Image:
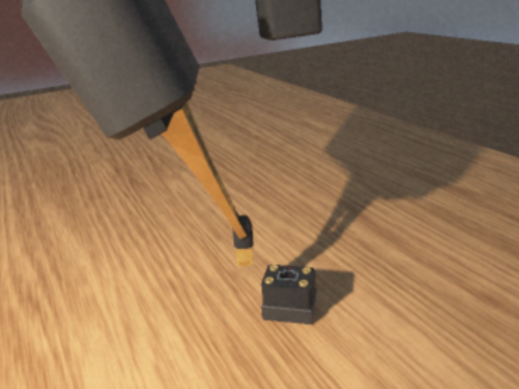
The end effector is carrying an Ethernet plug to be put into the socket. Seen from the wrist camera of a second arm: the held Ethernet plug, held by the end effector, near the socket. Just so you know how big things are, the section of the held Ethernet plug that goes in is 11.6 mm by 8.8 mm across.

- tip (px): (245, 264)
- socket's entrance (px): (287, 275)
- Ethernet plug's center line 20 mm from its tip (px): (243, 239)
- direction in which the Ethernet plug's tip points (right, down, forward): [0.03, 0.87, 0.50]
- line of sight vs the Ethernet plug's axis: 61 degrees
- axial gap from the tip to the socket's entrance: 0.0028 m
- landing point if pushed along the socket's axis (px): (245, 267)
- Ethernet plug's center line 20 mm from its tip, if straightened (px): (242, 240)

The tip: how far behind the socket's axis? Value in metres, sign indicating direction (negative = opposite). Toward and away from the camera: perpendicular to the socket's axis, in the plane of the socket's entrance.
0.0145

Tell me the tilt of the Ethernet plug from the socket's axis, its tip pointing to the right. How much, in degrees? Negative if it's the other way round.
-2

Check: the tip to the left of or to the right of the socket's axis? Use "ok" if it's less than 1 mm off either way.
left

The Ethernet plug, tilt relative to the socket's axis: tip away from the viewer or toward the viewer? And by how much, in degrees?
toward, 5 degrees

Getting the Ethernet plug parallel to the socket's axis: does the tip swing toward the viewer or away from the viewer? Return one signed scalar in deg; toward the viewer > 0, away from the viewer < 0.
-5

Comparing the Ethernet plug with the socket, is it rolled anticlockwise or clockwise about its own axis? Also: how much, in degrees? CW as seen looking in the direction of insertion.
Can't tell exactly from this view: probably between 7 degrees anticlockwise and 40 degrees anticlockwise. A closer look or another angle would help.
